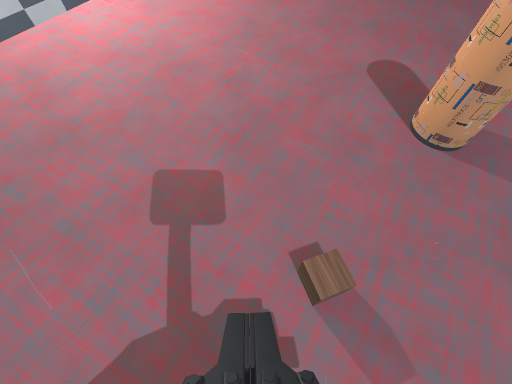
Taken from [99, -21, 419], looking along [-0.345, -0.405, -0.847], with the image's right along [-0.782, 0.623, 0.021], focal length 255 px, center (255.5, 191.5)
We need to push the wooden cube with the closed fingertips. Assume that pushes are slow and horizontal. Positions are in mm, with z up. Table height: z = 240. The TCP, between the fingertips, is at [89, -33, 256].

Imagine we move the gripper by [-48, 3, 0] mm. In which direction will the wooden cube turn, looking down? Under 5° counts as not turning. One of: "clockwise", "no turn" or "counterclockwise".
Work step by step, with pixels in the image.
The push goes from [249, 320] to [311, 272].
In the image, it goes mostly right.
The center of mass is at [324, 277].
The push's line passes above the center of mass.
Pushing right, above the center of mass, turns it clockwise.
Answer: clockwise

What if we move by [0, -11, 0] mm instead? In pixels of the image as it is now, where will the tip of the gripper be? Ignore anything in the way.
[238, 304]

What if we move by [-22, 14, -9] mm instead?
[292, 318]

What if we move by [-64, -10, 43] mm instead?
[332, 212]
